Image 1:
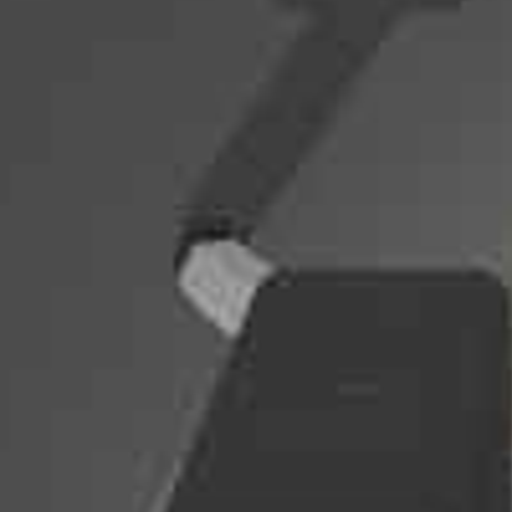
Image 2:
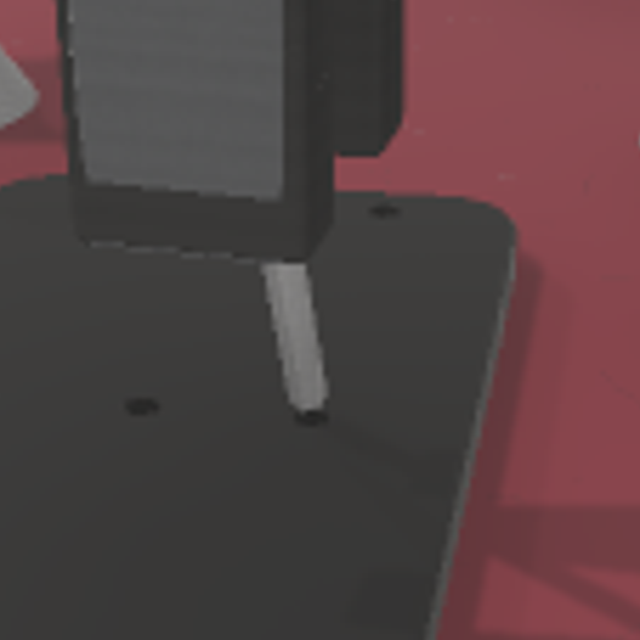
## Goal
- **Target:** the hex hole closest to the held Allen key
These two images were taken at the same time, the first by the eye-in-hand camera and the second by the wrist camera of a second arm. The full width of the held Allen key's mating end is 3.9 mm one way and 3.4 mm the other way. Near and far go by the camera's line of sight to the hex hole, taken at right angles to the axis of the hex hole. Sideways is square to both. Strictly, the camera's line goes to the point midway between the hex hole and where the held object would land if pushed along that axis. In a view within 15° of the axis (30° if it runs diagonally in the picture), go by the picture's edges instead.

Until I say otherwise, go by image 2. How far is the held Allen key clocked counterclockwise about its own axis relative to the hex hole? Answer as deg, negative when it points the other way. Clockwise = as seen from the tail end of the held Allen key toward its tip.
-6

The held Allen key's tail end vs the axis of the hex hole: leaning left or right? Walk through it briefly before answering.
Tip at x=308, y=397
10 mm back along its center line: x=297, y=337
If it were straight, that would be at x=306, y=306
The difference has a component of 10.0 px left
At about 10.09 px/mm, that's 10.0 / 10.09 = 1.0 mm
Its tail end leans asin(1.0 / 10) = 6° that way, so its tip points right
So: left

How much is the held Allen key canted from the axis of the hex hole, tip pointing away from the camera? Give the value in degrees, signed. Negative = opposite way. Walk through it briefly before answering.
If it were straight, the held Allen key would be seen about 64° from end-on
It's seen about 37° from end-on
Its tail end leans 64 - 37 = 27° towards the camera, so its tip points away from the camera
So: +27
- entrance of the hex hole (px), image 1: x=209, y=256
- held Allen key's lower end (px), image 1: x=214, y=272
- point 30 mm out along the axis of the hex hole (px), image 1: x=99, y=490
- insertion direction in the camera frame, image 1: [0.00, -0.27, 0.96]
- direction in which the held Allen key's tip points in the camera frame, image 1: [-0.48, -0.21, 0.85]
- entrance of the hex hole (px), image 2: x=310, y=417
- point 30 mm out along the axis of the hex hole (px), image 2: x=305, y=135
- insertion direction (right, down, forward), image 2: [-0.02, 0.82, 0.58]
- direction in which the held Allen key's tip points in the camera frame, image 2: [0.06, 0.44, 0.89]
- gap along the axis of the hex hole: 2.6 mm
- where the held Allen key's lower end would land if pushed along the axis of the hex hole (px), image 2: x=308, y=420
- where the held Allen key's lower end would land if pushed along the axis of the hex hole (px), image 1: x=221, y=255
